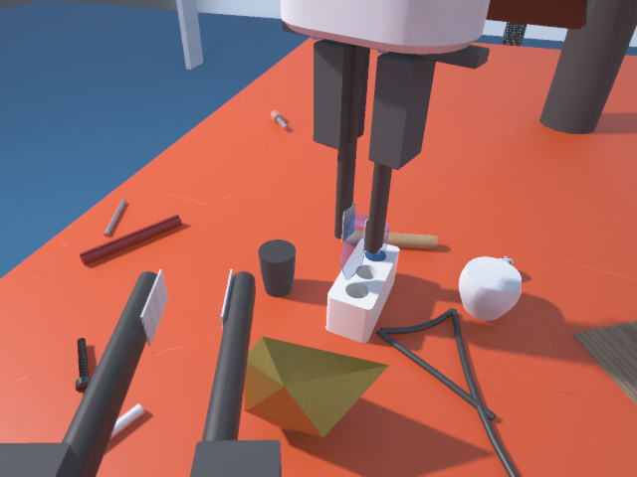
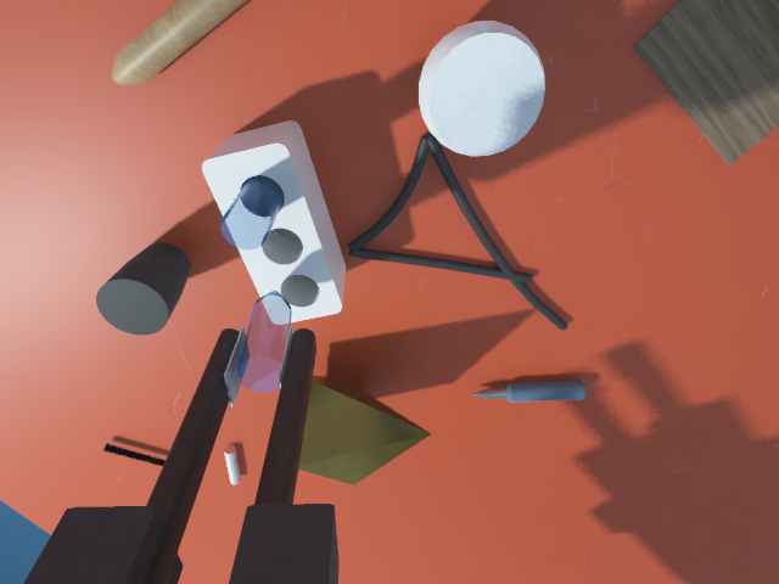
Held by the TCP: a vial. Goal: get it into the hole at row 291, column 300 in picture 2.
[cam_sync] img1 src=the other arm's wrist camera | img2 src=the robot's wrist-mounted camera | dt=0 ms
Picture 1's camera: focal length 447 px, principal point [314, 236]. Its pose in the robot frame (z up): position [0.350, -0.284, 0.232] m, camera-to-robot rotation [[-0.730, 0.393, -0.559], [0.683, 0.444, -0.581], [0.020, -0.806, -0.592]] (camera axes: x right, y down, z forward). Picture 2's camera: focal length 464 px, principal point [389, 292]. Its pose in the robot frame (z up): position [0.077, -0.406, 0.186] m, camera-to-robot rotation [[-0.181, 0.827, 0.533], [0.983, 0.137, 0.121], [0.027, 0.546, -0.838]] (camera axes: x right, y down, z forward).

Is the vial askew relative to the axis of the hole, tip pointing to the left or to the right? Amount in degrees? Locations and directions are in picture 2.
5 degrees left

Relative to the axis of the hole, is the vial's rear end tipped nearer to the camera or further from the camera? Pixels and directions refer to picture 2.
nearer

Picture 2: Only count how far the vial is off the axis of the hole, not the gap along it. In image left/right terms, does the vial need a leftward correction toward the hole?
No

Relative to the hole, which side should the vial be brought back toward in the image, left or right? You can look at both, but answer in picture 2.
Right
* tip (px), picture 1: [347, 278]
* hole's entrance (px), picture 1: [357, 290]
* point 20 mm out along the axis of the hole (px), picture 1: [359, 267]
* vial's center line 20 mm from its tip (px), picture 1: [353, 255]
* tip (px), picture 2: [274, 294]
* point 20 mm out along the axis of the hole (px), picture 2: [292, 321]
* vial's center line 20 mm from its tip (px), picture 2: [270, 323]
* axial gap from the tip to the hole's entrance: 4.3 mm
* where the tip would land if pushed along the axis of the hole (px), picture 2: [276, 288]
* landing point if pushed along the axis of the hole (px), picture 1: [346, 283]

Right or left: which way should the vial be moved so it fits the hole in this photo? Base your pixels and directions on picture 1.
right

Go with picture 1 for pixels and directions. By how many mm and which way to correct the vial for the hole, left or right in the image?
7.1 mm right
